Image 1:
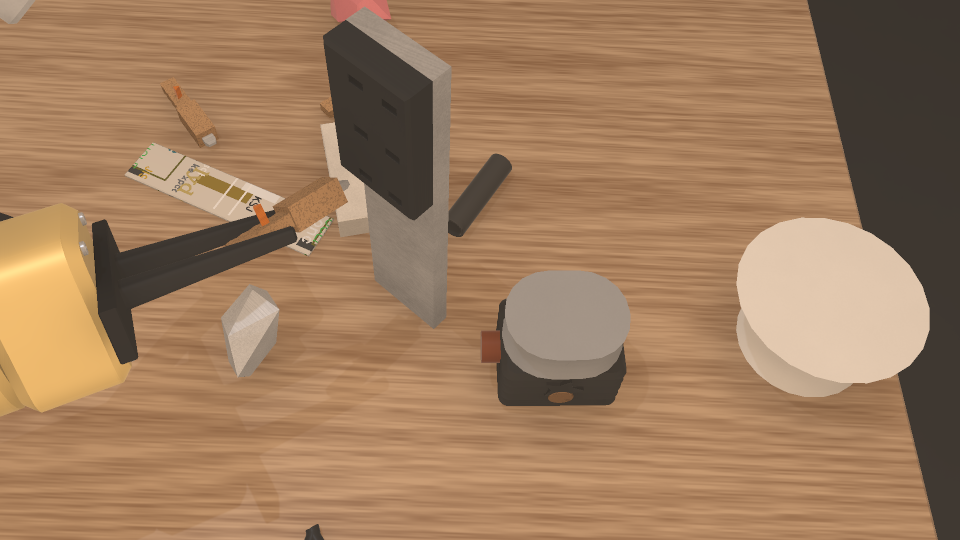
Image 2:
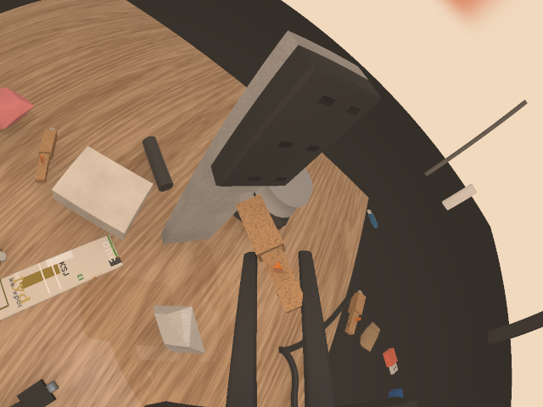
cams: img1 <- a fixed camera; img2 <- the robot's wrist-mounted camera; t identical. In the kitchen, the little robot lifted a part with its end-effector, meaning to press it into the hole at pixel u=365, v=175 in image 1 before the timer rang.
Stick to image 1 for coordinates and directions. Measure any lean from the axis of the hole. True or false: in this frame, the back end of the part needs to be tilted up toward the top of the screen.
False
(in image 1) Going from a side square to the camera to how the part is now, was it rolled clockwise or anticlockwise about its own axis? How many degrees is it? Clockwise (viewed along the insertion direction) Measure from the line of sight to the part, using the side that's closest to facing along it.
Unclear from this view: probably between 38 degrees clockwise and 9 degrees clockwise. A closer look or another angle would help.
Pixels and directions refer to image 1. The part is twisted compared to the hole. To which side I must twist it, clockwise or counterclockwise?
Clockwise
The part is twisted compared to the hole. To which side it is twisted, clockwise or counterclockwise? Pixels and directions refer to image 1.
Counterclockwise
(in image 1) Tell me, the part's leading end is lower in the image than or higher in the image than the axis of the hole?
higher
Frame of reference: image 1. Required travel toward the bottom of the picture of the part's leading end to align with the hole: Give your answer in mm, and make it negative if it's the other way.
2.7
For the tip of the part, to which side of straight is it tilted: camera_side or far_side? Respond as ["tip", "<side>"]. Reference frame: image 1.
["tip", "far_side"]
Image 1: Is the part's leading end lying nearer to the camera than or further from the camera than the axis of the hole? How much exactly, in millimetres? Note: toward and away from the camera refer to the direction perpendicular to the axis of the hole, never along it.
further, 5.6 mm
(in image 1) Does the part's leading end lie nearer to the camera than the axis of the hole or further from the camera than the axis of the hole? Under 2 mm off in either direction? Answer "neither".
further
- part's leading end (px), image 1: (346, 182)
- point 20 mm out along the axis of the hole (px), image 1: (329, 204)
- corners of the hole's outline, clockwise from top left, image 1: (358, 167), (371, 177), (371, 183), (359, 173)
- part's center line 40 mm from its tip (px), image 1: (269, 229)
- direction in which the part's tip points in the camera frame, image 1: [0.67, -0.52, 0.54]
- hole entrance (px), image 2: (253, 179)
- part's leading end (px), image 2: (245, 194)
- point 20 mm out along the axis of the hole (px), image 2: (267, 216)
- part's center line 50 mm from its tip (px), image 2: (289, 292)
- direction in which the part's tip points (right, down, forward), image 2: [-0.39, -0.79, 0.46]
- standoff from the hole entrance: 6.2 mm
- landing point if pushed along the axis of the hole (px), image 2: (241, 182)
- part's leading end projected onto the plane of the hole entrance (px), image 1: (357, 173)
